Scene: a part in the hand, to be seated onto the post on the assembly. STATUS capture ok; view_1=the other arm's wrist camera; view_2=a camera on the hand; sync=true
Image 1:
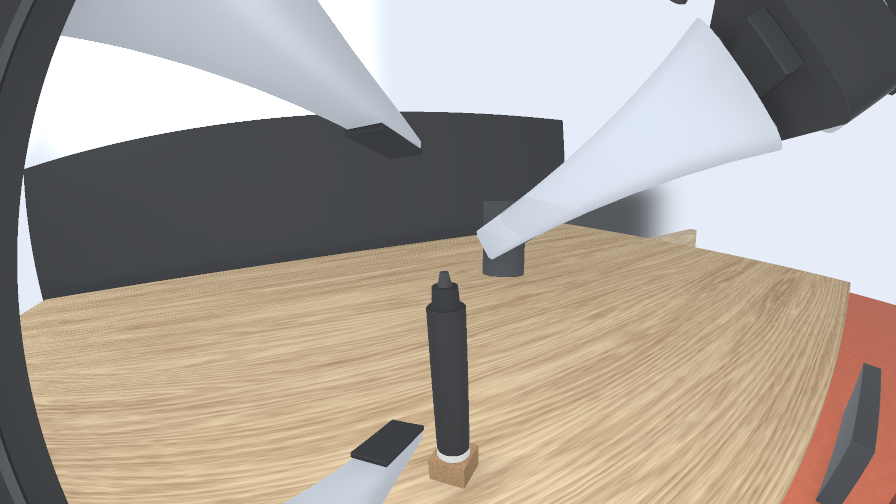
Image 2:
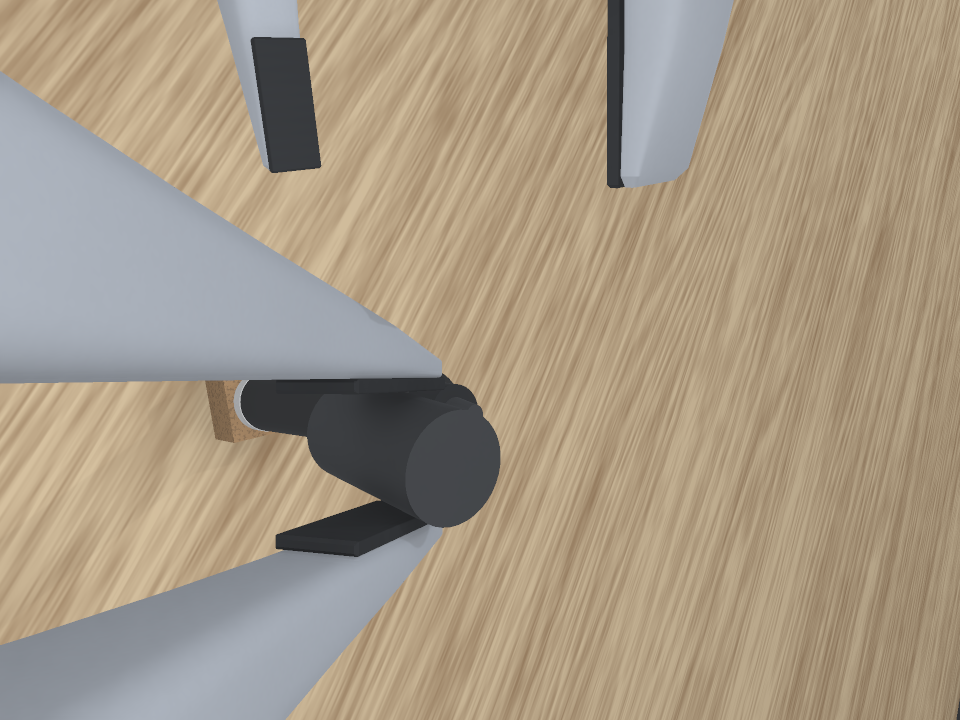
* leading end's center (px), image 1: (503, 274)
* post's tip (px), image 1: (444, 272)
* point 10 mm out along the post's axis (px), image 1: (442, 251)
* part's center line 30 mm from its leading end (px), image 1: (504, 205)
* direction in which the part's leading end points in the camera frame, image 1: [-0.01, 1.00, 0.09]
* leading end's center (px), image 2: (351, 428)
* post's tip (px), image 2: (475, 414)
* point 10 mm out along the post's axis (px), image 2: (505, 416)
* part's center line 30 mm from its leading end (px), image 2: (450, 466)
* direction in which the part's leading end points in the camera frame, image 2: [-0.64, -0.12, 0.76]
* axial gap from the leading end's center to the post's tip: 2.3 mm
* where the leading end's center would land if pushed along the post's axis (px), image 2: (345, 427)
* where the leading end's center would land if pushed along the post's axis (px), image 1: (503, 279)

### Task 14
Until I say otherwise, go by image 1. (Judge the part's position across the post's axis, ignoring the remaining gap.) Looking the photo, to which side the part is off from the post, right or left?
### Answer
Right

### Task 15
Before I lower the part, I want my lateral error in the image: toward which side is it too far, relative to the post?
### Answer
The right.

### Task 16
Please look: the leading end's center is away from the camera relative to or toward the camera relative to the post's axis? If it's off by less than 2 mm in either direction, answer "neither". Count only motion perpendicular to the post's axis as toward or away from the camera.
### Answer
toward

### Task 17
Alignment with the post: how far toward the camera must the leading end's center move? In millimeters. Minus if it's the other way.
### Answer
-14.9

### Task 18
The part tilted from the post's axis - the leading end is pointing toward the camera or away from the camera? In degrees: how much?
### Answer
toward, 8°

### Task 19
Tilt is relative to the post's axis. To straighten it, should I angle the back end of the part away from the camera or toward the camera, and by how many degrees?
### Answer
Toward the camera, 8 degrees
